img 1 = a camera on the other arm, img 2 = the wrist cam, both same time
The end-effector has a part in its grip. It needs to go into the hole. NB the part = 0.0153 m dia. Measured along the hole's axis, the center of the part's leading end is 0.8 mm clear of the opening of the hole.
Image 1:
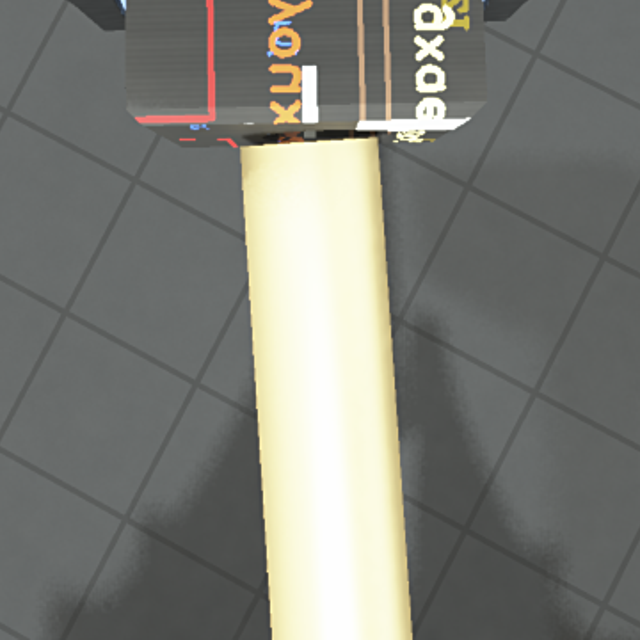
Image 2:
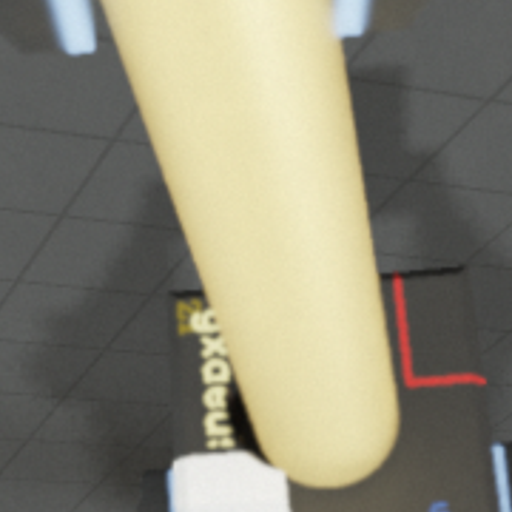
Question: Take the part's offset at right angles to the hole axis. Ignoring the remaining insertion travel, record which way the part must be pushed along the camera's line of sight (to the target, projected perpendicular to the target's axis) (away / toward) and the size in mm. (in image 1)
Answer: Away, 3 mm

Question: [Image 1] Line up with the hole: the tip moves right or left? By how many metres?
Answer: 0.003 m right

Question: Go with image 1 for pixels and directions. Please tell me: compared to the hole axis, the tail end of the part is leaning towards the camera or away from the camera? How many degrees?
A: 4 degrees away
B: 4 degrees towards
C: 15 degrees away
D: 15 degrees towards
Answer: A
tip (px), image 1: [308, 142]
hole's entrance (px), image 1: [335, 136]
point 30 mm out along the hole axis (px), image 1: [342, 406]
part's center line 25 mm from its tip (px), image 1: [324, 368]
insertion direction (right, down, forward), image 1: [-0.02, -0.99, 0.11]
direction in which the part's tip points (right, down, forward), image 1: [-0.07, -1.00, 0.03]
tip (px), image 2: [326, 418]
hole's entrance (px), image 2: [296, 397]
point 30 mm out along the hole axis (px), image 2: [277, 295]
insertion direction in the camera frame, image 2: [0.13, 0.45, 0.88]
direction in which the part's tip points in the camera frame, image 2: [0.18, 0.52, 0.84]
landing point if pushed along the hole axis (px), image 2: [327, 421]
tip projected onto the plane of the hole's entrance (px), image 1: [308, 134]

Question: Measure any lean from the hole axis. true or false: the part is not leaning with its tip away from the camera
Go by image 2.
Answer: true

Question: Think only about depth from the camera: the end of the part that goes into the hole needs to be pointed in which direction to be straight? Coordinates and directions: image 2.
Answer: Away from the camera
